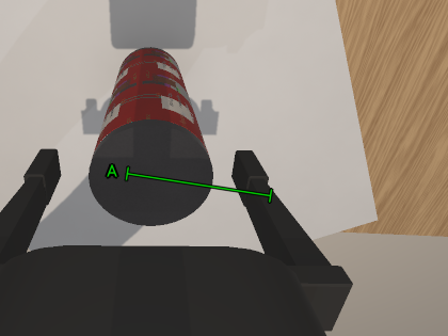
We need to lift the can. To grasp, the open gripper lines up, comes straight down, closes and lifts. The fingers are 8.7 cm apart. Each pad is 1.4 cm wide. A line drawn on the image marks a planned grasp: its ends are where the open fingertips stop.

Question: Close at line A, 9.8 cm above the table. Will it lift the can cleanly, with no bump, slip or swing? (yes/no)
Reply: no
